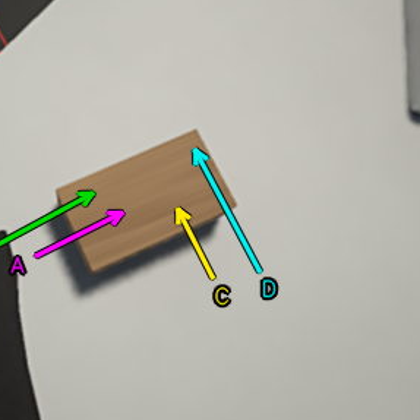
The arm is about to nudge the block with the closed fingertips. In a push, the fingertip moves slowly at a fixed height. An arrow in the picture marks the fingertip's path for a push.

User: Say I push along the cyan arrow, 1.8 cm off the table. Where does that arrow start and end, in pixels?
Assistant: From (259, 270) to (195, 150)

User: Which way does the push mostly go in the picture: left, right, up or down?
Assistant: up

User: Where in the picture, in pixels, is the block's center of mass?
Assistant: (142, 204)

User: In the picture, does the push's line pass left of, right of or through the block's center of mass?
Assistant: Right of it

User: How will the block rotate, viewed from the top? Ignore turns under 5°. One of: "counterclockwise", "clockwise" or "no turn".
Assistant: counterclockwise
